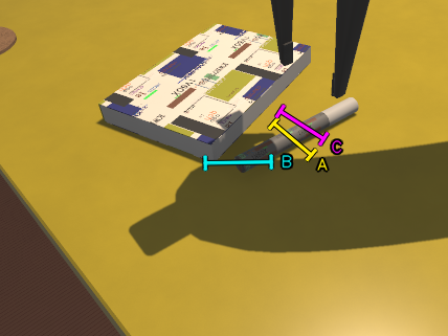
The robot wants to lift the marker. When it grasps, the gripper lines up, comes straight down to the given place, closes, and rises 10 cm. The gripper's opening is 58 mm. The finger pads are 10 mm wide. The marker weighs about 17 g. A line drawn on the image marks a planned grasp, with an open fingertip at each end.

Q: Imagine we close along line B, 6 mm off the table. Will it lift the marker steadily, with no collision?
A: No
